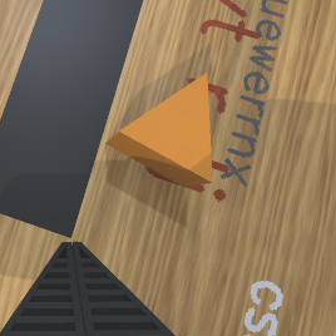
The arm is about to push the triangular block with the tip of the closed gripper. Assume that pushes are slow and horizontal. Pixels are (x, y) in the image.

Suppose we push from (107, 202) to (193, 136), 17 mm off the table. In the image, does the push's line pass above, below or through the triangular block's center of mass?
Below it

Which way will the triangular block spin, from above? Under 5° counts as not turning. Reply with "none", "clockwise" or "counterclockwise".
counterclockwise
